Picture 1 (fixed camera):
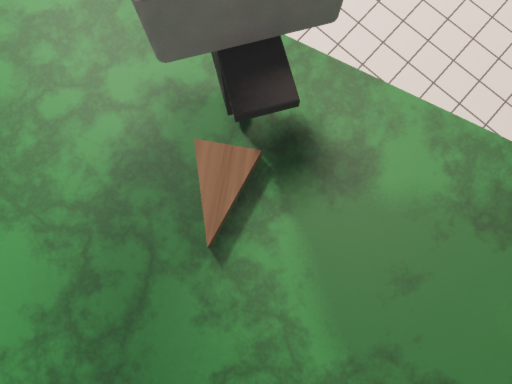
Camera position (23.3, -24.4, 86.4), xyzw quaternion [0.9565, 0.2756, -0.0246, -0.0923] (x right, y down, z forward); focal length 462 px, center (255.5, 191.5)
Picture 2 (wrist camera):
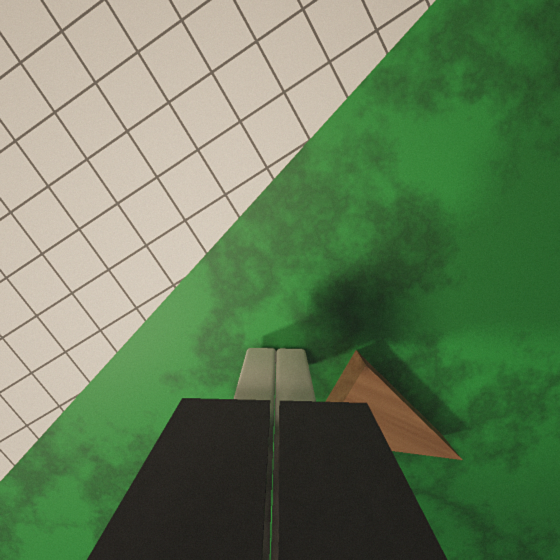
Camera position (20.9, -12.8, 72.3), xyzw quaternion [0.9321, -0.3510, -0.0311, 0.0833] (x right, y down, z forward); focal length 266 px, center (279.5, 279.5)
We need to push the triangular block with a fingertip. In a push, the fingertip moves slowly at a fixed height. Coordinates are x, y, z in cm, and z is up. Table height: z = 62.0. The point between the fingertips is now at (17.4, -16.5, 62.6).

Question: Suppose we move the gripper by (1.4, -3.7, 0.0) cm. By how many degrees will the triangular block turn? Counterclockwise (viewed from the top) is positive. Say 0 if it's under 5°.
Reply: 0

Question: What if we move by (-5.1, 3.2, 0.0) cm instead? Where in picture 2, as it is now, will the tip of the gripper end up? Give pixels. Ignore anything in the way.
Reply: (126, 383)

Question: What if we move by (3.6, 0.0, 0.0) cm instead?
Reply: (346, 303)
